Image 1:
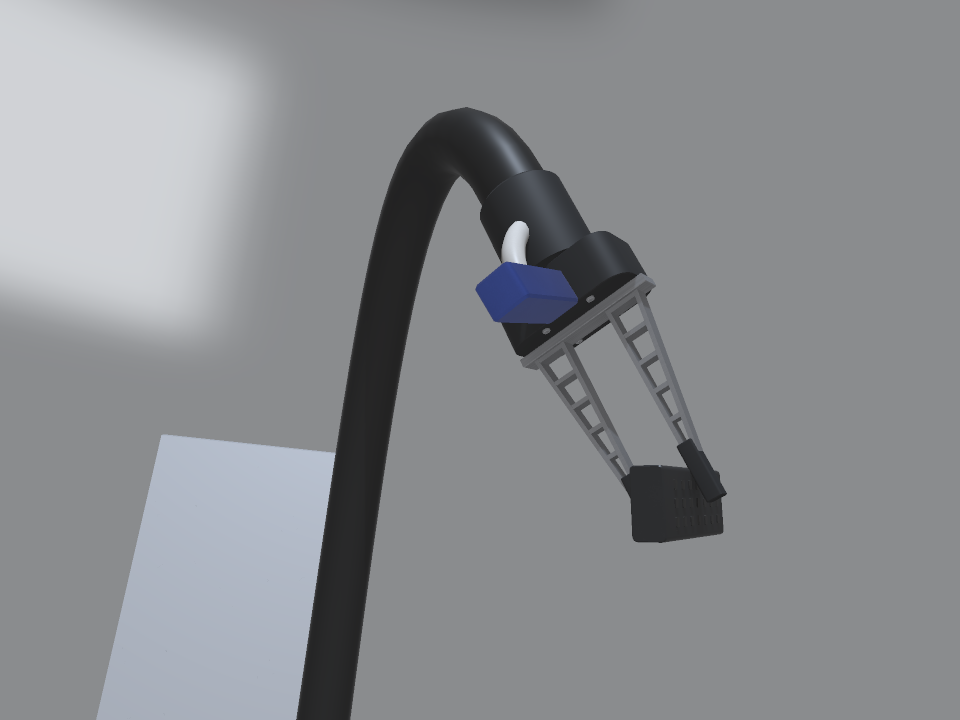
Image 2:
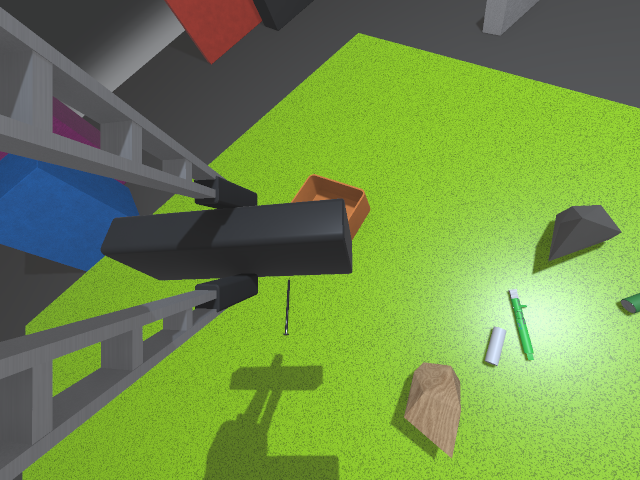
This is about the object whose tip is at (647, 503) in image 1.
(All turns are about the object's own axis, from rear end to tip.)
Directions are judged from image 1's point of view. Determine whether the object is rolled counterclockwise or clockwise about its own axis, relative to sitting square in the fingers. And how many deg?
clockwise, 26°
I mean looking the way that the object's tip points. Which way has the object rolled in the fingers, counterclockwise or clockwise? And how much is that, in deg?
counterclockwise, 26°
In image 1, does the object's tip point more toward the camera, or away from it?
toward
